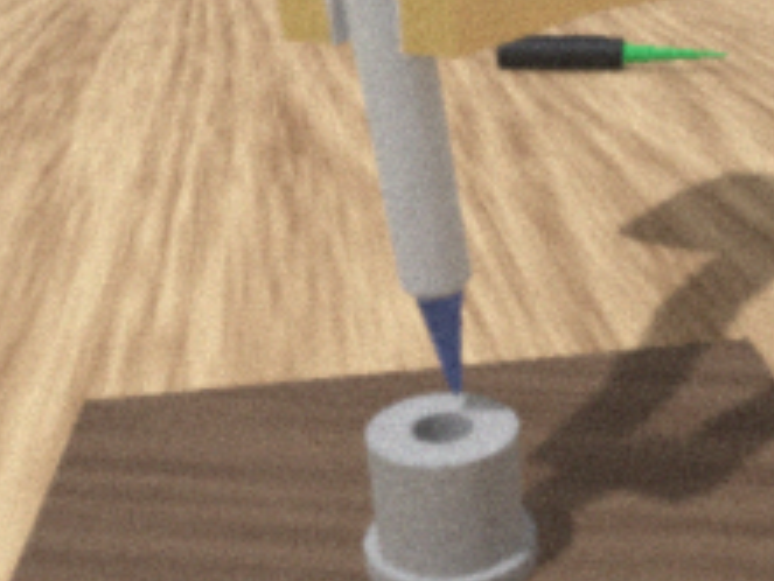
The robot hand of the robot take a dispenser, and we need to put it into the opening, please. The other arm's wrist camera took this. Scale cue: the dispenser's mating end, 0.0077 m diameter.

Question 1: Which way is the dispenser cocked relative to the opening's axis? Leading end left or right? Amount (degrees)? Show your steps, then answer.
Leading end at (456, 392)
50 mm back along its center line: (398, 70)
If it were straight, that would be at (432, 62)
The difference has a component of 35.0 px left
At about 7.49 px/mm, that's 35.0 / 7.49 = 4.7 mm
Its tail end leans asin(4.7 / 50) = 5° that way, so its leading end points right
So: Right, 5 deg

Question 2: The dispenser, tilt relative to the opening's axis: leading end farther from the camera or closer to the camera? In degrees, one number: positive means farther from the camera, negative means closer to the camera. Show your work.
If it were straight, the dispenser would be seen about 63° from end-on
It's seen about 61° from end-on
Its tail end leans 63 - 61 = 2° closer to the camera, so its leading end points farther from the camera
So: 2

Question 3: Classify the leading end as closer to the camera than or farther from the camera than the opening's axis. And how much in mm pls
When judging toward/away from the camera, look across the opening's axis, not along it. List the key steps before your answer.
Leading end at (456, 392), opening at (442, 428)
Gap along the axis ≈ 3.2 mm
Pushed straight in, it lands at (458, 411)
Its miss has a component of 15.4 px farther from the camera
Scale that way ≈ 3.12 px/mm
Offset = 15.4 / 3.12 = 4.9 mm
So: Farther, 4.9 mm
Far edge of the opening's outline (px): (441, 413)
